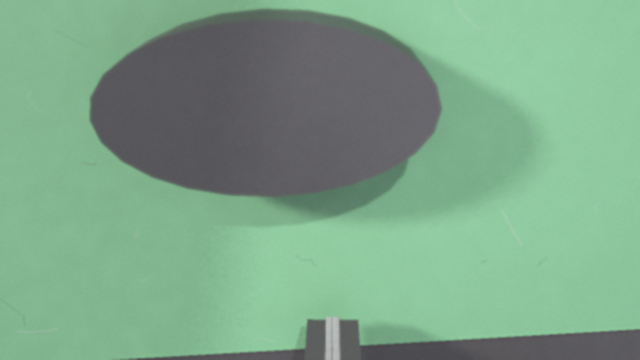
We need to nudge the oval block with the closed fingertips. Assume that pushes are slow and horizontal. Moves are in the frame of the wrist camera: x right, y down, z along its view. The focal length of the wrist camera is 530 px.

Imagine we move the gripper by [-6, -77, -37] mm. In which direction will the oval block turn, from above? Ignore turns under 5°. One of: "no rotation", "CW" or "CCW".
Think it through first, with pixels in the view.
The push goes from [332, 348] to [305, 11].
In the view, it goes mostly up.
The center of mass is at [267, 104].
The push's line passes right of the center of mass.
Pushing up, right of the center of mass, turns it counterclockwise.
Answer: CCW

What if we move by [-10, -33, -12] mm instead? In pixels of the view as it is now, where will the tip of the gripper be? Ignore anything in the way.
[294, 228]
